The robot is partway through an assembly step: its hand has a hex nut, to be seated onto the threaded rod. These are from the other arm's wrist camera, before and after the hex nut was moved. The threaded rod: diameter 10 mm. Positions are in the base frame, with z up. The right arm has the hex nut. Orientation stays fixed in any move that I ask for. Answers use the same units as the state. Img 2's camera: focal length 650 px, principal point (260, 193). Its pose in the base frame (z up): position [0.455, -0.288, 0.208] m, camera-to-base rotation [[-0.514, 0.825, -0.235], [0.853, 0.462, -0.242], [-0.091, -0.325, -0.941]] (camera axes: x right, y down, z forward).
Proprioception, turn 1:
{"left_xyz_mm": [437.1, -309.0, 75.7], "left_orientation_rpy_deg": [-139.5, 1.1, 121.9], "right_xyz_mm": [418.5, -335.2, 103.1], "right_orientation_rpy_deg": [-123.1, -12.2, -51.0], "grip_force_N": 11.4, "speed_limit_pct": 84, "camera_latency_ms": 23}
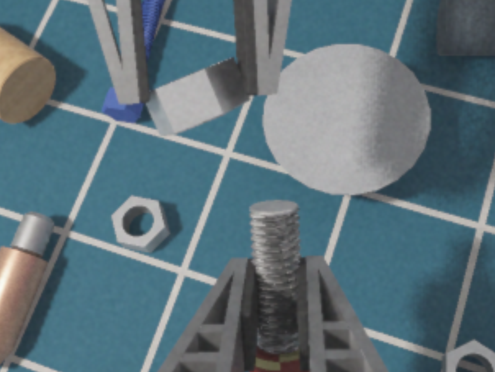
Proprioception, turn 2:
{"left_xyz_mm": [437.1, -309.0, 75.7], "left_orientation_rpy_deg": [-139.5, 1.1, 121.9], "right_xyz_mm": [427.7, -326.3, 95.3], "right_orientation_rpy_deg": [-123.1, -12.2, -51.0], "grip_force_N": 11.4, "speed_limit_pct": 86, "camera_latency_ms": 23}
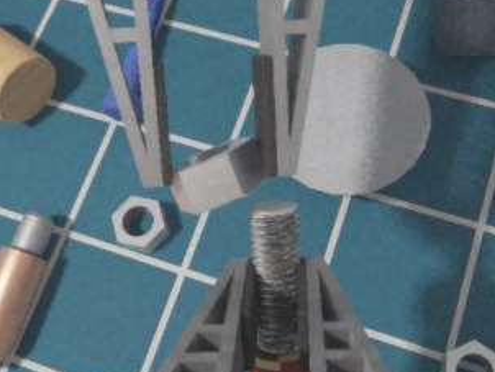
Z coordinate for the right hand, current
95.3 mm

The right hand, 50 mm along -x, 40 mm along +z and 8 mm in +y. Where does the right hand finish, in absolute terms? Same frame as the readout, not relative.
[377.7, -318.3, 135.3]

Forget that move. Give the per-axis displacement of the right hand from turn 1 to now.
[9.2, 8.9, -7.8]
